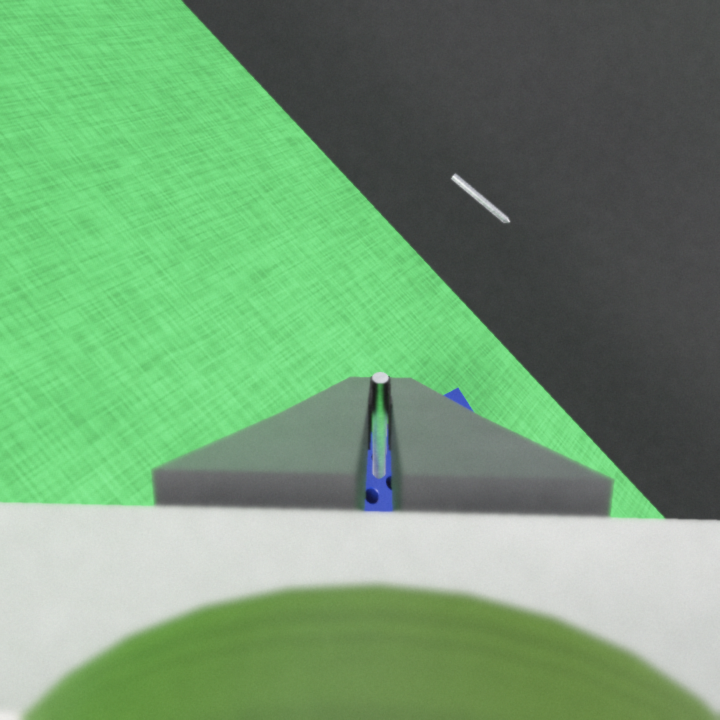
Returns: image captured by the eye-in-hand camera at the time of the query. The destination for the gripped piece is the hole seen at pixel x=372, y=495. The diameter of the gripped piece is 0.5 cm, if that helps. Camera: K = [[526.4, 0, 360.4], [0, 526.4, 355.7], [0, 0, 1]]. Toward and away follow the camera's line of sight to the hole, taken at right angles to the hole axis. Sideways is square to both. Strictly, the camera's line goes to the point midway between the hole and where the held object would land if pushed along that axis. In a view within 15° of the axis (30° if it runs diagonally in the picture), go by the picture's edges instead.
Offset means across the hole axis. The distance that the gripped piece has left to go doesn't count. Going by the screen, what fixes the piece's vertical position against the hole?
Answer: Bring it lower
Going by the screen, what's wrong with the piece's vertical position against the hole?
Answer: It's high
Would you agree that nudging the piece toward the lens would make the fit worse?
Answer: No
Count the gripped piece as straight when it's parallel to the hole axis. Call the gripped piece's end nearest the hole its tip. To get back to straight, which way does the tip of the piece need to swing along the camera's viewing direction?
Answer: Toward the camera
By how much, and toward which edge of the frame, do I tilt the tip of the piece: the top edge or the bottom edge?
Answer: 29° toward the top edge
